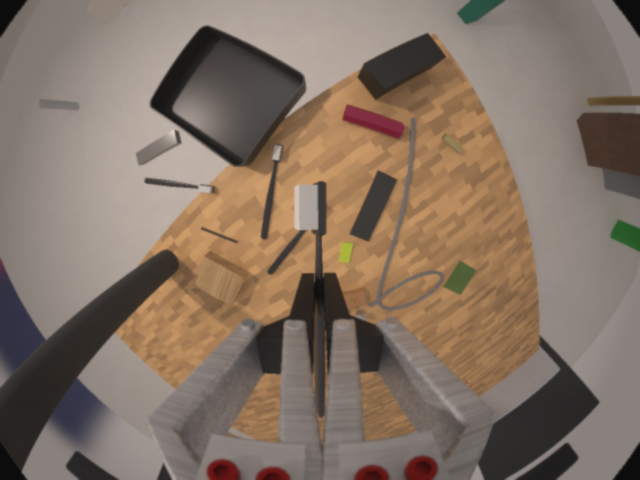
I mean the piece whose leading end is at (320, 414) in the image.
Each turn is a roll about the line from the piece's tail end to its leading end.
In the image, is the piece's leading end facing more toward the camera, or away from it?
away
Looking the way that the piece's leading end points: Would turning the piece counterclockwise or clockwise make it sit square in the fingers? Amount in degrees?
clockwise, 19.2°
